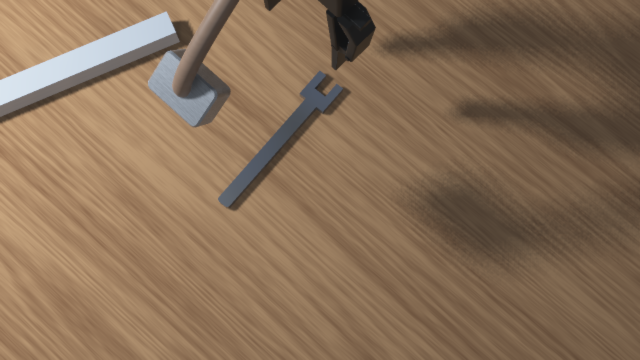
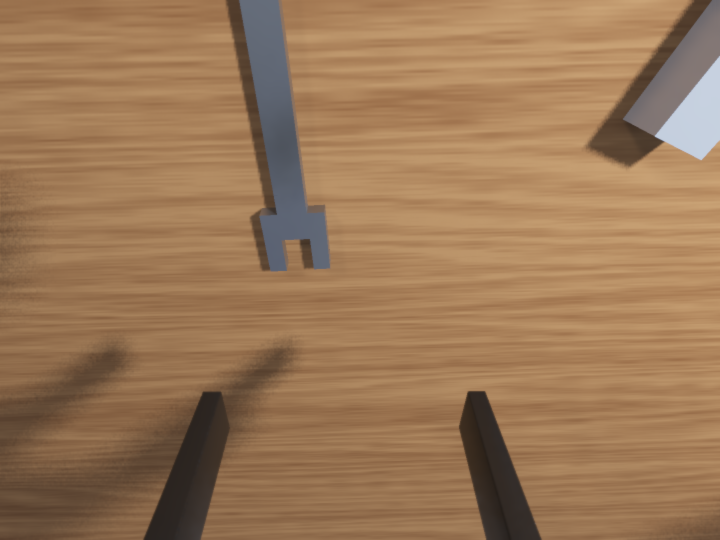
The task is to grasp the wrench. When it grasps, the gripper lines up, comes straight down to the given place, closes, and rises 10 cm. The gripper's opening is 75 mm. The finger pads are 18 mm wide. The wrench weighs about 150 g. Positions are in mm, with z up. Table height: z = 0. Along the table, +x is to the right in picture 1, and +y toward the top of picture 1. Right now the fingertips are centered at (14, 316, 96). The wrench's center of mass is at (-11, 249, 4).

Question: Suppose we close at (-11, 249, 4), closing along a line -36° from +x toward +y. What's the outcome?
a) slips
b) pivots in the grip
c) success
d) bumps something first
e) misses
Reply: c
